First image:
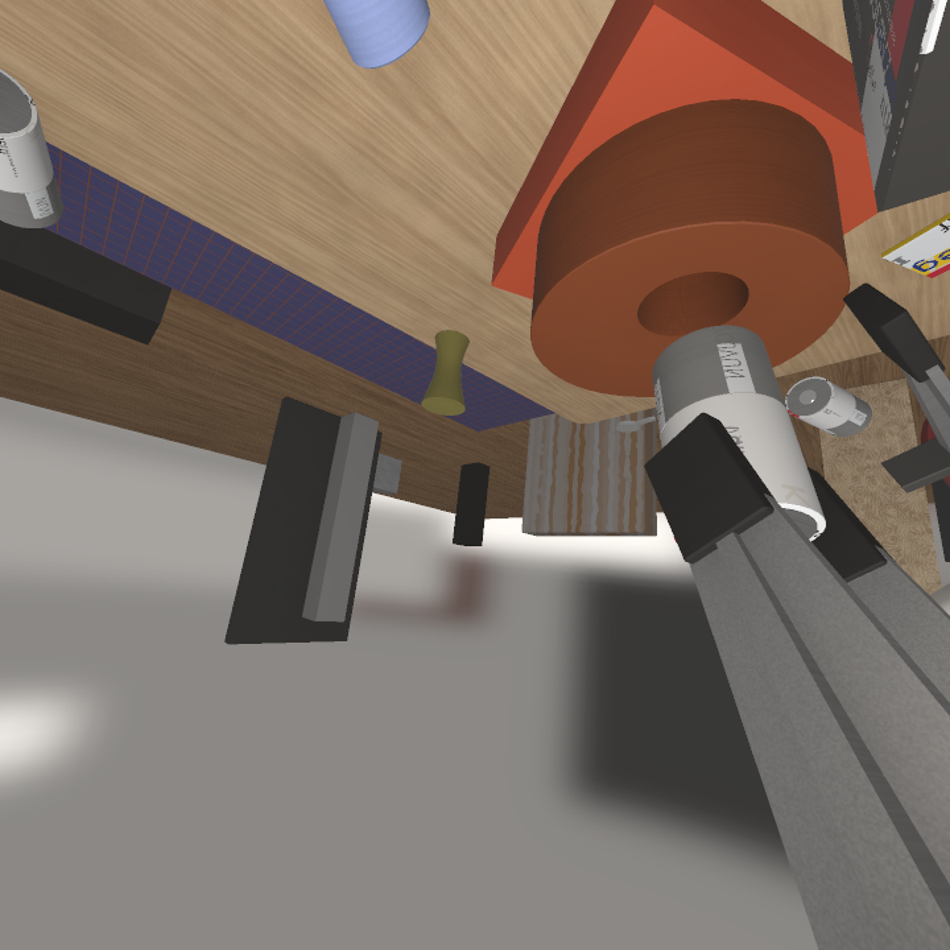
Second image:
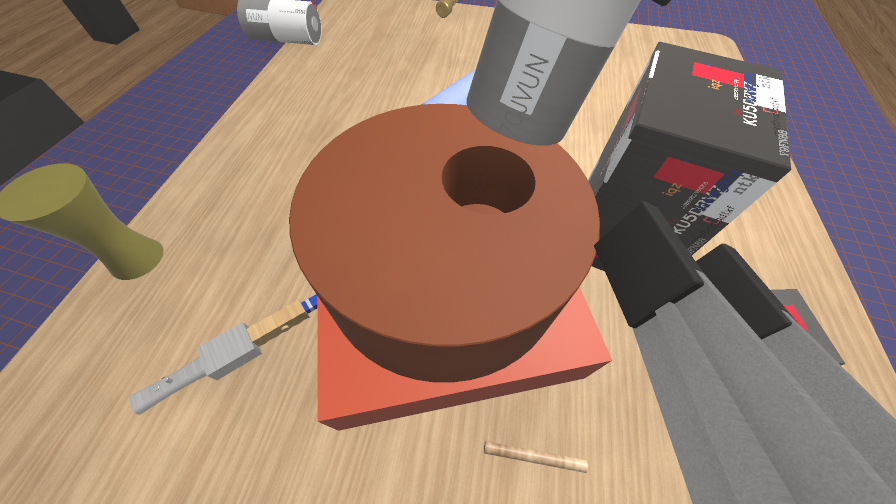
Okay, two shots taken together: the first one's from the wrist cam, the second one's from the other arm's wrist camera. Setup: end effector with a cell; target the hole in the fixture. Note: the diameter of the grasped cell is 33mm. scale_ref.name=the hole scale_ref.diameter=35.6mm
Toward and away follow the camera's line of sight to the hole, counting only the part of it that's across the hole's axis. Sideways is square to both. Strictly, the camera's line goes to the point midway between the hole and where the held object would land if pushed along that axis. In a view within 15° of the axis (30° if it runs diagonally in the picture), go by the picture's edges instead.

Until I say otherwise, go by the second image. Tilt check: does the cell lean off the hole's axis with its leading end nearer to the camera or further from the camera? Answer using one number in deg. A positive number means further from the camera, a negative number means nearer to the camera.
-12.8
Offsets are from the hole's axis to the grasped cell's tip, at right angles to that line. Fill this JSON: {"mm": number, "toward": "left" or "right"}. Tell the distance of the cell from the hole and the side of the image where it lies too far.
{"mm": 5, "toward": "right"}
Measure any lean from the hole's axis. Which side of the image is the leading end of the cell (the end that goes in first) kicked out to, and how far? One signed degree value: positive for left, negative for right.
11.4°
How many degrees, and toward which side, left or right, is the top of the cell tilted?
11.4 degrees, right
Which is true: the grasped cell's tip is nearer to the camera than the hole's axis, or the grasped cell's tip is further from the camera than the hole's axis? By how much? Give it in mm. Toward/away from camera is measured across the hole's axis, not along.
Further, 2 mm
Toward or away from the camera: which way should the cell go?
Toward the camera
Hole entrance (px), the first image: (690, 307)
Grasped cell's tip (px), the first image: (705, 365)
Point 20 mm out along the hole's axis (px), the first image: (691, 357)
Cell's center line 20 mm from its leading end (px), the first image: (716, 412)
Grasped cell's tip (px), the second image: (515, 116)
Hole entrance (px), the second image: (488, 177)
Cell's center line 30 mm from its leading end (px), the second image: (562, 7)
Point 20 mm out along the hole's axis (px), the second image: (495, 134)
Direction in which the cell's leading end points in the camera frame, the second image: [-0.26, 0.65, 0.71]
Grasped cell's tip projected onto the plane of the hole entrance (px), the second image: (502, 175)
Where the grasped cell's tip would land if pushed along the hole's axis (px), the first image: (703, 298)
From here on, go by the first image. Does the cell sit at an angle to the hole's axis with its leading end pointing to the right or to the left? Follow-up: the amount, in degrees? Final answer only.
Left, 6.6°
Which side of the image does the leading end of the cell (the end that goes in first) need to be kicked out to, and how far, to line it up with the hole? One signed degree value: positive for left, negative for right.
-6.6°
